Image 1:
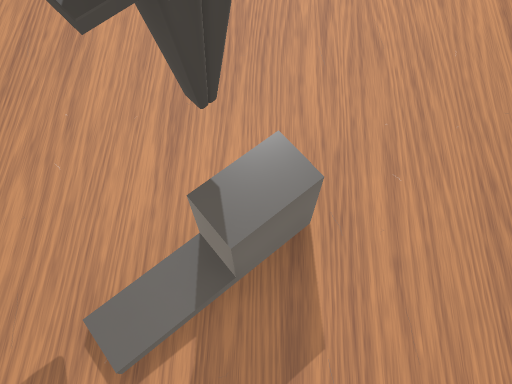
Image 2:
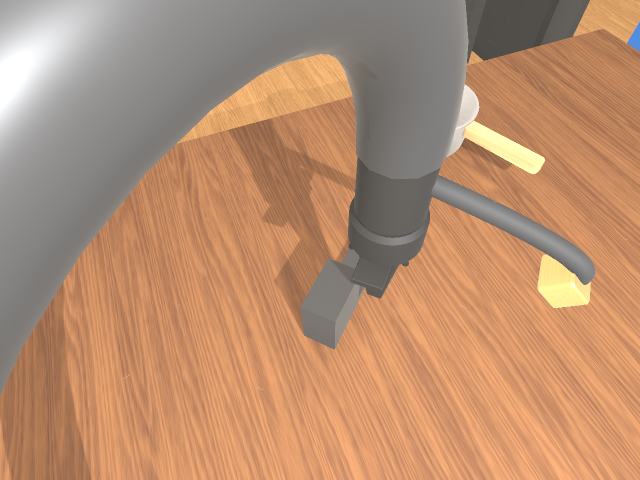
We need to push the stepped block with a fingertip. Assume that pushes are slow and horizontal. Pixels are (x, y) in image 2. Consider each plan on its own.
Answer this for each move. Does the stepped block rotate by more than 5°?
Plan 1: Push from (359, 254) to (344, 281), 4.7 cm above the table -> No
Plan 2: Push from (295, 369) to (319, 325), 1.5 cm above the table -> No
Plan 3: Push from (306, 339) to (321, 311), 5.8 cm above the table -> No
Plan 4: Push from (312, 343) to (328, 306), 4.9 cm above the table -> No
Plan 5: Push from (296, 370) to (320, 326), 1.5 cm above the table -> No
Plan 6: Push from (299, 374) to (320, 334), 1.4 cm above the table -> No
